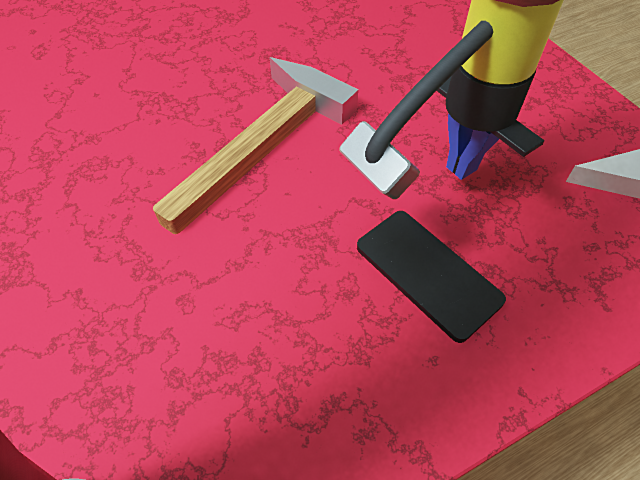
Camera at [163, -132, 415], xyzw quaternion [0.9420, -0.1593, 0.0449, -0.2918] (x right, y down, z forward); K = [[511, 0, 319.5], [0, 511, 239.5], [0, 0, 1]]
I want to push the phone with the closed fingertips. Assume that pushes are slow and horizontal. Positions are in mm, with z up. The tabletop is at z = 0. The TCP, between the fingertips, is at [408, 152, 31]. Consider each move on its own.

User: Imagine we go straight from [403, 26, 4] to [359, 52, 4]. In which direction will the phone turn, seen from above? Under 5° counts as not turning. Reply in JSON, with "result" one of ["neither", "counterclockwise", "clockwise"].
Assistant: {"result": "clockwise"}

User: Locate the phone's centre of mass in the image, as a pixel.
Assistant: [428, 271]

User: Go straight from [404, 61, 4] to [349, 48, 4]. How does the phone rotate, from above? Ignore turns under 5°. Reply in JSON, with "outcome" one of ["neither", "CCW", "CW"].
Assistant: {"outcome": "CW"}

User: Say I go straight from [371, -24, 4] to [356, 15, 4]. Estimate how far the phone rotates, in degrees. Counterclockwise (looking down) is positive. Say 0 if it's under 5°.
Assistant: 0
